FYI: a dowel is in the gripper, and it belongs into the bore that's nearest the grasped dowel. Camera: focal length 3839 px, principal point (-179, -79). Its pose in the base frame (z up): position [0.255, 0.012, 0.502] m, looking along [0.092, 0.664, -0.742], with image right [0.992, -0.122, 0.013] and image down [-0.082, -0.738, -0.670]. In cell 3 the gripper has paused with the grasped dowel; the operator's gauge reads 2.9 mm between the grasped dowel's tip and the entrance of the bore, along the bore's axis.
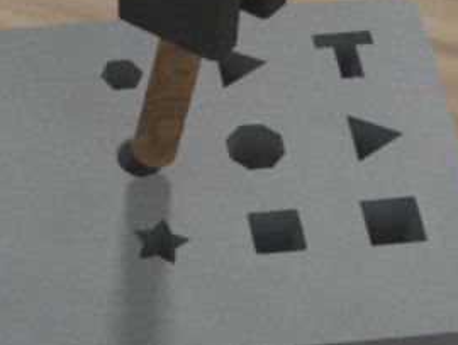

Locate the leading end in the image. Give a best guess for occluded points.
(153, 151)
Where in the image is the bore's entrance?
(140, 156)
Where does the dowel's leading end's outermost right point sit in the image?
(176, 155)
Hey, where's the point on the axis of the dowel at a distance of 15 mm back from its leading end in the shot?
(173, 75)
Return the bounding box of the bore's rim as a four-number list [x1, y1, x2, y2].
[117, 138, 163, 175]
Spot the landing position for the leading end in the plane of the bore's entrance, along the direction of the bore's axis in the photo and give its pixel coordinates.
(152, 164)
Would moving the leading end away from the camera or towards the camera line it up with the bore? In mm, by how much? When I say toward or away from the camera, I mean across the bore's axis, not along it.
away, 1.1 mm
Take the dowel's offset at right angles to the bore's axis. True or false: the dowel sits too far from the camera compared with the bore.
False
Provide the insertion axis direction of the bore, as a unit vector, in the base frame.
[0.00, 0.00, -1.00]
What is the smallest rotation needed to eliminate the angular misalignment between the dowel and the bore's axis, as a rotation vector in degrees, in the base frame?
[7, -8, 0]
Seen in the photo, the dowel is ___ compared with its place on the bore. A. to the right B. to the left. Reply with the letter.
A
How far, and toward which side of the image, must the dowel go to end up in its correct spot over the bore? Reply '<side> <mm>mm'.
left 1.8mm
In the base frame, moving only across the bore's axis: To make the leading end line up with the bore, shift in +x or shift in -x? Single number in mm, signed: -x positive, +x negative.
1.5
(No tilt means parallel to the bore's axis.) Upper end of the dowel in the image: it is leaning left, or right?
right
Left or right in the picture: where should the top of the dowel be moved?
Left
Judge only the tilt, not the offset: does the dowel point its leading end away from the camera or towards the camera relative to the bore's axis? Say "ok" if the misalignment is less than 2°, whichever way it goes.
towards
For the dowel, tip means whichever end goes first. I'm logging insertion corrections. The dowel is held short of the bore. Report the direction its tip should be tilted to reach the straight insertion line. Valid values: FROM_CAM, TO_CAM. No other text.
FROM_CAM
